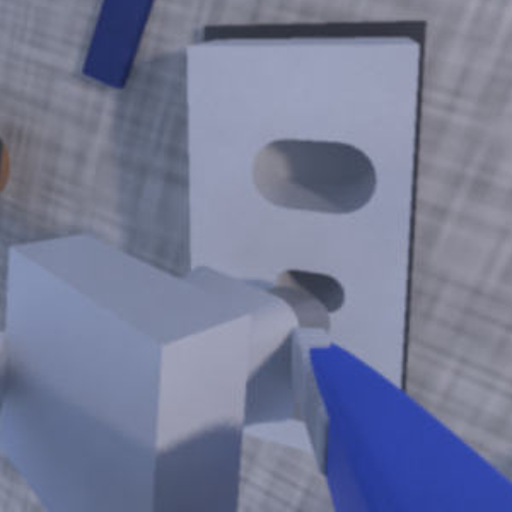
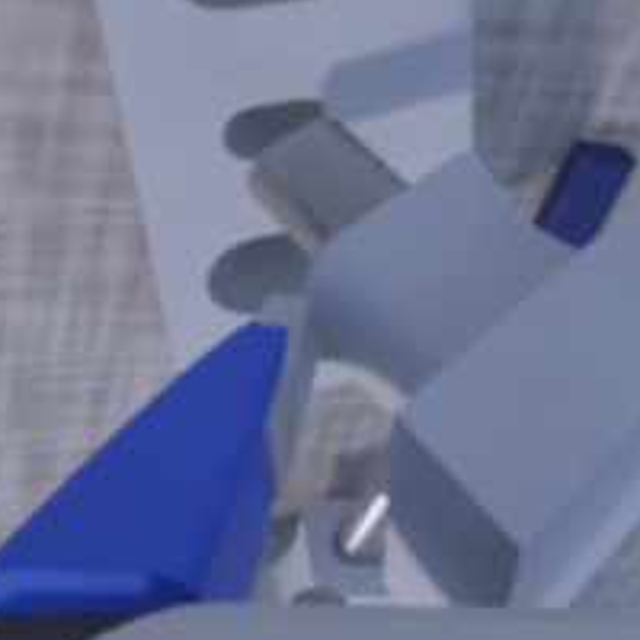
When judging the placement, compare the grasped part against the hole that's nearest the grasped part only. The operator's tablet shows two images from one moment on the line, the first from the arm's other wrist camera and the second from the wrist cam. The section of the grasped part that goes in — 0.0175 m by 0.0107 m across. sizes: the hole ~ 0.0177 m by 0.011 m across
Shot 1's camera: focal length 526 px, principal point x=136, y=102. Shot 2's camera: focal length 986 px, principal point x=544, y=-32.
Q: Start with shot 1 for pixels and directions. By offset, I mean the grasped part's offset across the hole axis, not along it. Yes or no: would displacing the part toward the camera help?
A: Yes
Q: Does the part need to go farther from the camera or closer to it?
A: Closer to the camera, by 1.6 mm.
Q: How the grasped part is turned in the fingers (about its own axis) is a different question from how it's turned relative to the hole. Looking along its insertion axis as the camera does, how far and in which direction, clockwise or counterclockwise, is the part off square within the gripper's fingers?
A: It's 8° clockwise off square in the fingers.
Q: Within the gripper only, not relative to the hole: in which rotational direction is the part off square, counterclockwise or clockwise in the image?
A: Clockwise
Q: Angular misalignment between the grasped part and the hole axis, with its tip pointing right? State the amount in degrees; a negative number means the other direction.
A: +29
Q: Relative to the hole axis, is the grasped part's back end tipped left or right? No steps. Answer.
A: left
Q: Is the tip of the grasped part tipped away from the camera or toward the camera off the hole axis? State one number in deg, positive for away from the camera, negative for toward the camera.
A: +5
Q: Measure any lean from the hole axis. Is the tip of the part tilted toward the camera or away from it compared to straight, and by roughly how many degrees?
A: Away from the camera, 5°
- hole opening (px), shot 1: x=308, y=291
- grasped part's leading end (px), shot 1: x=300, y=312
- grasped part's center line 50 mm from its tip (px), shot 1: x=146, y=373
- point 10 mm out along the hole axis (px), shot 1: x=305, y=311
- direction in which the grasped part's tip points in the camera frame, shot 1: [0.78, 0.02, 0.63]
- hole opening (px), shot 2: x=279, y=130
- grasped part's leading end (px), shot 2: x=293, y=155
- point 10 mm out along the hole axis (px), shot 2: x=286, y=170
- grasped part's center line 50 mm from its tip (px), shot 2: x=527, y=377
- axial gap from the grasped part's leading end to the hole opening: 8.6 mm
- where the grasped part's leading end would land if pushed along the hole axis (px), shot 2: x=287, y=121
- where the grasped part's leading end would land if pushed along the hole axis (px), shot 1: x=303, y=295
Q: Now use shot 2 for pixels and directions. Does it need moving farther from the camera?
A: Yes.
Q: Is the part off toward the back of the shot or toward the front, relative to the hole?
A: Toward the front
